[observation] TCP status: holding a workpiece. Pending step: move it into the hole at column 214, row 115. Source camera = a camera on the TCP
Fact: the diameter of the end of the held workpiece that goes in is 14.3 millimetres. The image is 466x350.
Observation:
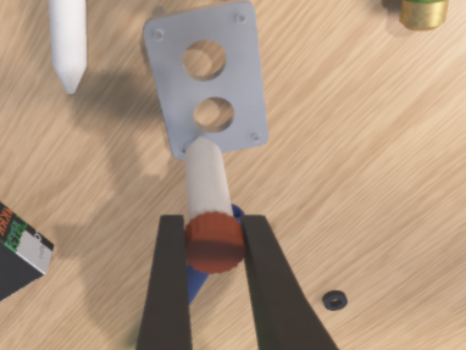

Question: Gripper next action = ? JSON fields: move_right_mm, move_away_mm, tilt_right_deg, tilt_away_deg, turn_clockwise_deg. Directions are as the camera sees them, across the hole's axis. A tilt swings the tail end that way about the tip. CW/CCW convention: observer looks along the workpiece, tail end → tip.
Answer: {"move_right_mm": 6.7, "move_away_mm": -9.0, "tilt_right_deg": 0, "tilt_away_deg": 1, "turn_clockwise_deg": 0}
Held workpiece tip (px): [200, 139]
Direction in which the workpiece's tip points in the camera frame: [0.00, -0.52, 0.85]
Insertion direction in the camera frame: [0.00, -0.54, 0.84]
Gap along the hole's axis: 2 mm
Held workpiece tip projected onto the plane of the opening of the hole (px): [200, 137]
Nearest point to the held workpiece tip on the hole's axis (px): [214, 118]
